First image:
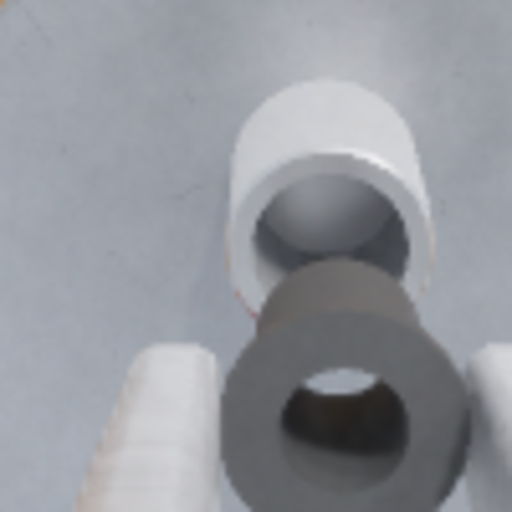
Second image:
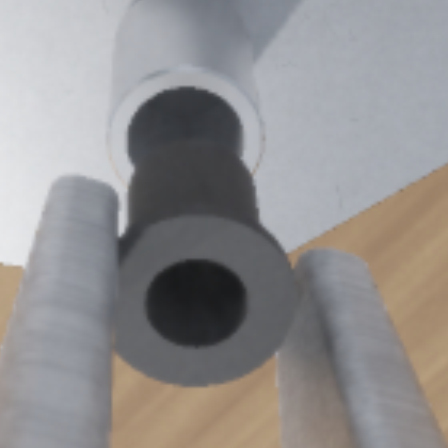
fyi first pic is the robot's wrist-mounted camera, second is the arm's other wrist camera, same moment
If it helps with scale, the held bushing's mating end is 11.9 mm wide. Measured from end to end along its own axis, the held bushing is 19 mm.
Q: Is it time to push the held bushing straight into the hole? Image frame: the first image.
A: No. Move the held bushing 1.9 mm nearer to the camera. Then guide it straight in.
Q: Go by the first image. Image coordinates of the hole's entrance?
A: (329, 250)
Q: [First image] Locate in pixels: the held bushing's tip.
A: (338, 339)
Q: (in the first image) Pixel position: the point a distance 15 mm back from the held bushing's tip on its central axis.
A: (342, 410)
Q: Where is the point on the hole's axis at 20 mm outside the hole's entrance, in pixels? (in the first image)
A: (334, 328)
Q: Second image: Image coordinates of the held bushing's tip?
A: (191, 197)
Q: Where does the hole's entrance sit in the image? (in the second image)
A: (185, 141)
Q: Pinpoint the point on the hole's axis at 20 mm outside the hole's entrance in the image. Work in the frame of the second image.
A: (189, 233)
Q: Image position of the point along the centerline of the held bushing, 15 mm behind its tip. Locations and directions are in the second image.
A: (195, 278)
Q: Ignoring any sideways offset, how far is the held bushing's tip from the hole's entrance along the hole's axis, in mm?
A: 16.5 mm
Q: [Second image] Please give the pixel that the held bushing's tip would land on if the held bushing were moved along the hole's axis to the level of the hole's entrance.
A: (188, 124)
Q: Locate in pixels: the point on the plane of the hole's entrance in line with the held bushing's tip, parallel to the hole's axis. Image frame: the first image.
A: (334, 274)
